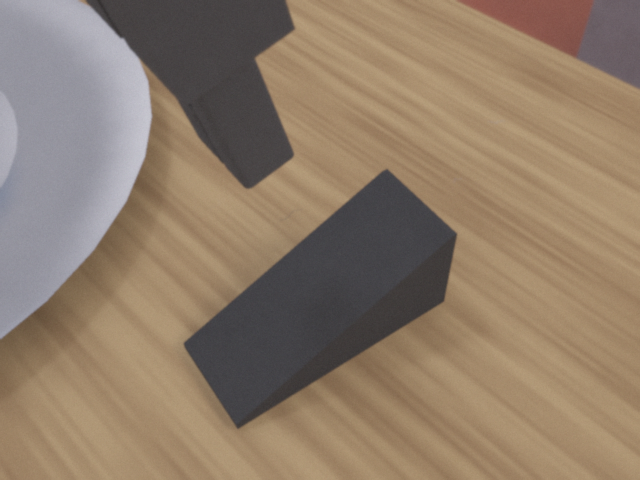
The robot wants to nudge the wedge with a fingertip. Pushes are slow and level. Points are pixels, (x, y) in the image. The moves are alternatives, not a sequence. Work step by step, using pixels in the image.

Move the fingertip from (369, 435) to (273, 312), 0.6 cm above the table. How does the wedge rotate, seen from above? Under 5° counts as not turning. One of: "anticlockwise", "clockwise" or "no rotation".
Center of mass: (344, 287)
Looking along the push, its line passes 2.1 cm left of the center of mass.
Pushing on the left turns it clockwise.
Answer: clockwise

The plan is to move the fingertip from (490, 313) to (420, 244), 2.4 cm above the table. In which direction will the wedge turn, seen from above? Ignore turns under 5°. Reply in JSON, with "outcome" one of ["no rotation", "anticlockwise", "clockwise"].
Center of mass: (344, 287)
Looking along the push, its line passes 2.1 cm right of the center of mass.
Pushing on the right turns it counterclockwise.
Answer: {"outcome": "anticlockwise"}
